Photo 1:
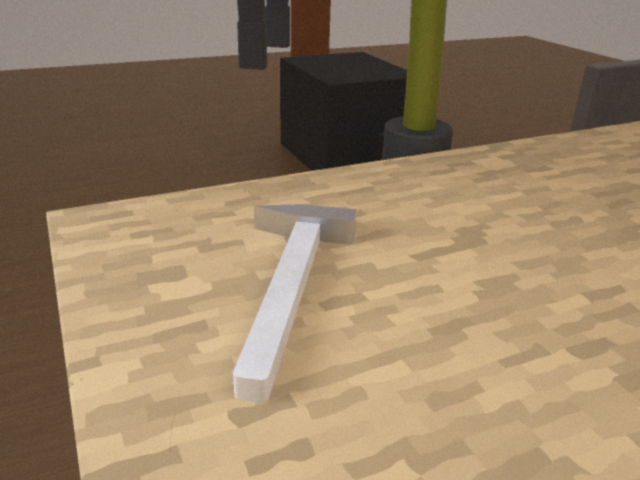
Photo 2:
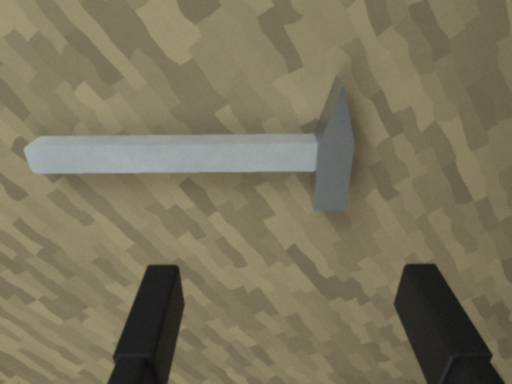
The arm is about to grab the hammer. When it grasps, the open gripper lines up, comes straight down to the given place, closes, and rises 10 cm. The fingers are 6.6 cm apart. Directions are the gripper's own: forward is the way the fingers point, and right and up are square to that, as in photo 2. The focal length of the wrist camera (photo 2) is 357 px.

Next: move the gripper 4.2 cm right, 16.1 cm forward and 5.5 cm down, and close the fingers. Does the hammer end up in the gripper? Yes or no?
Yes

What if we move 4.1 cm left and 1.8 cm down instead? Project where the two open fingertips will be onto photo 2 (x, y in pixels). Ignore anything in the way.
(64, 325) and (263, 325)

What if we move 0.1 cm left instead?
(178, 285) and (394, 285)
